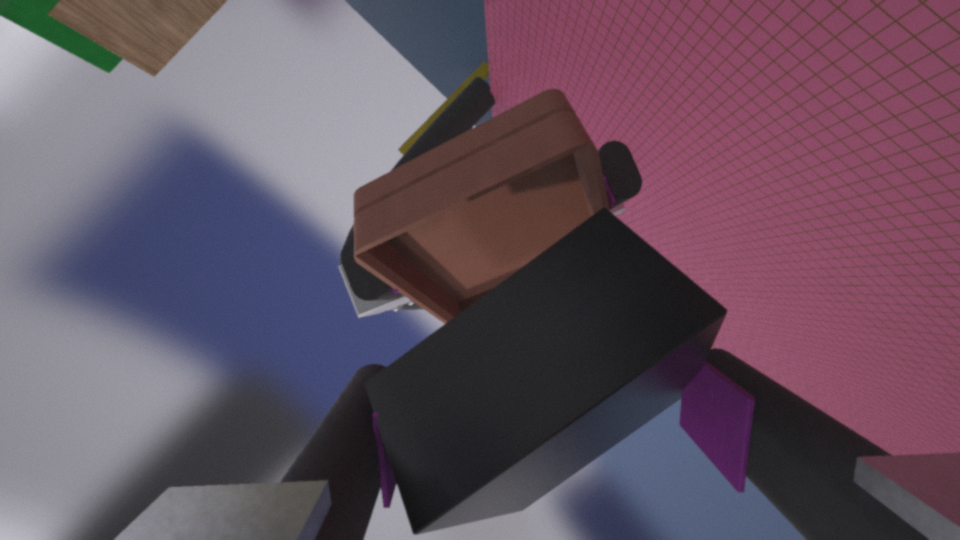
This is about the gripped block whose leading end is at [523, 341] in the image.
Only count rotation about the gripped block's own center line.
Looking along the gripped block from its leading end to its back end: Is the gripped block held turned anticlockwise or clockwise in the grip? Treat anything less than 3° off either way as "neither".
Clockwise
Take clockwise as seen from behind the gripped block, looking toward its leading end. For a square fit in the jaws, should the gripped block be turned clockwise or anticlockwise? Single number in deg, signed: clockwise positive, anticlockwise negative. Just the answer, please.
23
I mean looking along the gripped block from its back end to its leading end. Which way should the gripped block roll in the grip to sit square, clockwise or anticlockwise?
Clockwise
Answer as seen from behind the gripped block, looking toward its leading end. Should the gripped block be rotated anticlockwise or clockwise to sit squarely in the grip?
Clockwise
